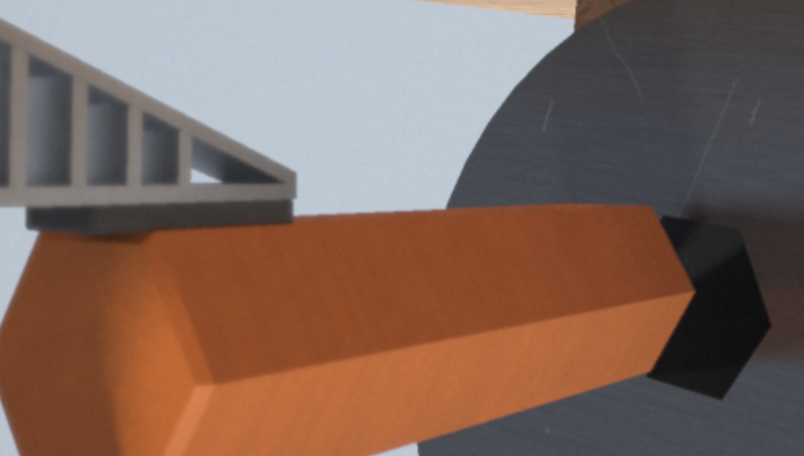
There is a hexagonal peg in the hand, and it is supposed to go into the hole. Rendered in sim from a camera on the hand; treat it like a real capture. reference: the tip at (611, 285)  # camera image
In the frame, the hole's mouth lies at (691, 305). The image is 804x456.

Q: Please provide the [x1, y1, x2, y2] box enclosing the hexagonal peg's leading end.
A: [541, 210, 685, 362]

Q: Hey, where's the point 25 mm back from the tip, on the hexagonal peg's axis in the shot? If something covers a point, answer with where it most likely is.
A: (529, 298)

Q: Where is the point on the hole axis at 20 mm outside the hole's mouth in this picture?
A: (604, 312)

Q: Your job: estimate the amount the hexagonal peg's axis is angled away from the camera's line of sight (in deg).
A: 26.9

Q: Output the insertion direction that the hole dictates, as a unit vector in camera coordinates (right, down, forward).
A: [0.73, 0.03, 0.69]

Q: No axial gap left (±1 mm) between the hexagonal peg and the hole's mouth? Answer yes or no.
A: no

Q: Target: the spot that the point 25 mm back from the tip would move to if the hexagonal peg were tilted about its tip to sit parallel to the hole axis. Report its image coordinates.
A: (490, 292)

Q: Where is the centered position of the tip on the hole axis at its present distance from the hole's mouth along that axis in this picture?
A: (643, 309)

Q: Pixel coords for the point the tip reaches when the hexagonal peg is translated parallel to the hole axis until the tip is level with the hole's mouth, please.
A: (659, 282)

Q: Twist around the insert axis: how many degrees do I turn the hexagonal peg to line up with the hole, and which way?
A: 6.4°, clockwise

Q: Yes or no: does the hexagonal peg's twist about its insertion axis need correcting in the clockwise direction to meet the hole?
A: Yes

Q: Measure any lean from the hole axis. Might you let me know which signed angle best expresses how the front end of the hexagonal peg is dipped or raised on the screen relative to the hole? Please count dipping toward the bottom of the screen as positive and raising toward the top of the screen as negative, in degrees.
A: -2.8°

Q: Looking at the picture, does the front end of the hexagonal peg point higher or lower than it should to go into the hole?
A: higher

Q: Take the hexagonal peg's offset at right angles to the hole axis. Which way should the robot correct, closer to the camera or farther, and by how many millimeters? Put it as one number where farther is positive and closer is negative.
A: -6.2 mm

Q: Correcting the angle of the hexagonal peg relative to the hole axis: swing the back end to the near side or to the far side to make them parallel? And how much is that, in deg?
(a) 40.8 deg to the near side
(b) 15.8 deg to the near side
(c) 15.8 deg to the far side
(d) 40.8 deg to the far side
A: c

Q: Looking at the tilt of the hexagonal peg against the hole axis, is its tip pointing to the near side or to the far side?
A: far side
